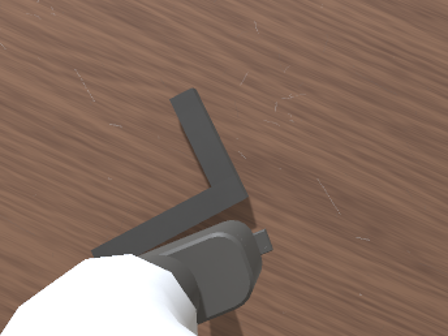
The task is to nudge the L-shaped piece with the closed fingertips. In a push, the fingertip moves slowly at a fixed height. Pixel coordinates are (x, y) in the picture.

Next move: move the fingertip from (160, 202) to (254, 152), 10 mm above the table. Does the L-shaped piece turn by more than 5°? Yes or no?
No
